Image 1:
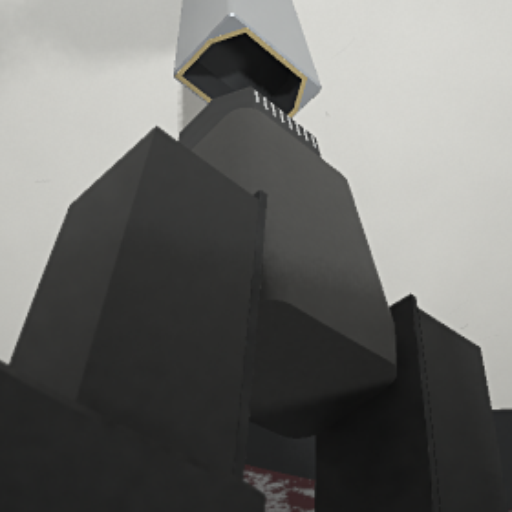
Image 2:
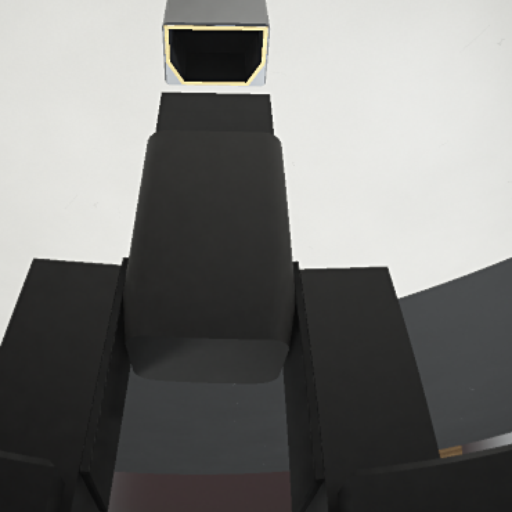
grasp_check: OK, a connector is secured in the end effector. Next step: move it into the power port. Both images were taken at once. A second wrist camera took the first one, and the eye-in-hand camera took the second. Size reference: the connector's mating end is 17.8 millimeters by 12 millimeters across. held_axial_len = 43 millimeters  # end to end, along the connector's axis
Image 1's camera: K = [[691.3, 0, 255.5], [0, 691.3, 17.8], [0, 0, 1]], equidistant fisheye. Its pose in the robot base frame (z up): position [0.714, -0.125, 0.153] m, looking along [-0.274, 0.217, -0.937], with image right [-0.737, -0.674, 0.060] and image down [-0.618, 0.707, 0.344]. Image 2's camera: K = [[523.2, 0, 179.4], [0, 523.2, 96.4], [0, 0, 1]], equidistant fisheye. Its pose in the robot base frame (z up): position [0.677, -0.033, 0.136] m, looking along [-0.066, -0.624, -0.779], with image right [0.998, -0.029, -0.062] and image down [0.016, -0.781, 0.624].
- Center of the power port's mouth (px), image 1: x=248, y=82
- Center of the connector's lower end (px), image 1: x=254, y=140
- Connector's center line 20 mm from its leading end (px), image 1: x=266, y=225
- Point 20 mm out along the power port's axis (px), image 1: x=255, y=143
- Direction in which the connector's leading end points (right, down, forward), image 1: [-0.07, -0.35, 0.94]
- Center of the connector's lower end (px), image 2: x=215, y=119
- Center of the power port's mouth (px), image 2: x=215, y=56
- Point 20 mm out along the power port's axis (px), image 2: x=214, y=123
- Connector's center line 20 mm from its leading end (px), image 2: x=212, y=211
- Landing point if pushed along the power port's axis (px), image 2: x=216, y=56
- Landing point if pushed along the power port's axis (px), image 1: x=248, y=82

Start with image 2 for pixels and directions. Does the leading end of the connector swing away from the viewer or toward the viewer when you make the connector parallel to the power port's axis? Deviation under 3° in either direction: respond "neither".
neither

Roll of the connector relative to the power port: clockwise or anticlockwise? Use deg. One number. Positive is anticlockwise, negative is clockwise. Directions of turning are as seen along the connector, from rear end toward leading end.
0
